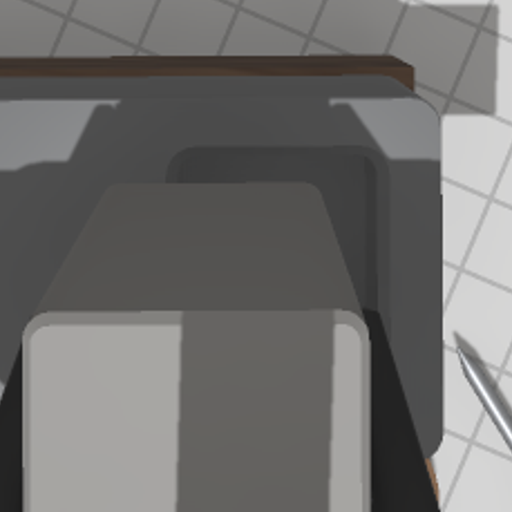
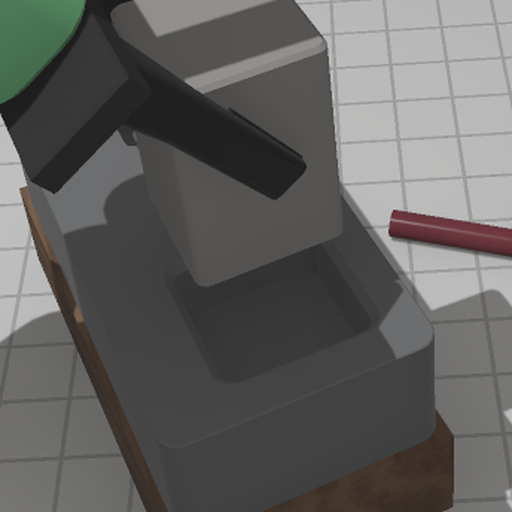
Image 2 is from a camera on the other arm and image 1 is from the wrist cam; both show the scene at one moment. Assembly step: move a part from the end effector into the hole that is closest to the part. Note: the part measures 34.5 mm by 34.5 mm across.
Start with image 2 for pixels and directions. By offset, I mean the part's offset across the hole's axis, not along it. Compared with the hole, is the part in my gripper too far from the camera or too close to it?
It's too far from the camera.
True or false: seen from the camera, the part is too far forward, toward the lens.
False
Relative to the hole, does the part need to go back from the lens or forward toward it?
Forward toward the lens, 10.5 mm.
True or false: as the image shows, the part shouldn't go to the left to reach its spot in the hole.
True
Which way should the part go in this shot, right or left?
It should go right.
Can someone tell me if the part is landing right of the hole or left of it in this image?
It's landing left of it.
